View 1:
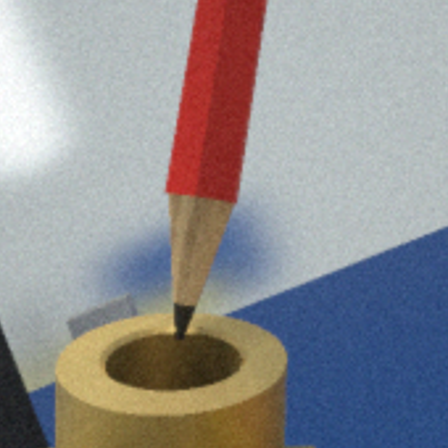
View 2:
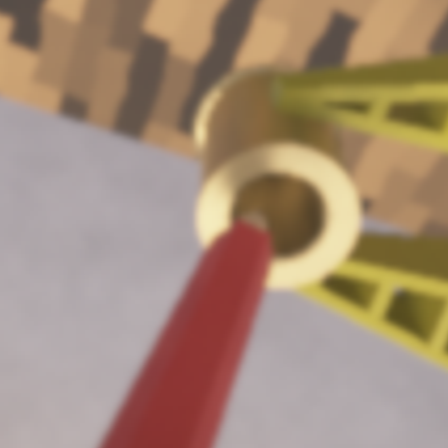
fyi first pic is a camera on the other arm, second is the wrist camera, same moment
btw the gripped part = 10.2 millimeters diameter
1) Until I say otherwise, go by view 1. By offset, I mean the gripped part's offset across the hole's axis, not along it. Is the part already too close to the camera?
No
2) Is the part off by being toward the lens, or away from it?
Away from the lens, 3.6 mm.
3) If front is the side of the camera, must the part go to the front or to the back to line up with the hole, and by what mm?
To the front, 3.6 mm.
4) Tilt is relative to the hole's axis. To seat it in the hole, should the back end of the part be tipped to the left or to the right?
left
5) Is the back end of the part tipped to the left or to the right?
right
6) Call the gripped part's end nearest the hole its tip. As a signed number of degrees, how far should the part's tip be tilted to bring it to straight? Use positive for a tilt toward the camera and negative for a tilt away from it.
-12°
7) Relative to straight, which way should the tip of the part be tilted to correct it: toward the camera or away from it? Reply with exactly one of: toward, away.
away
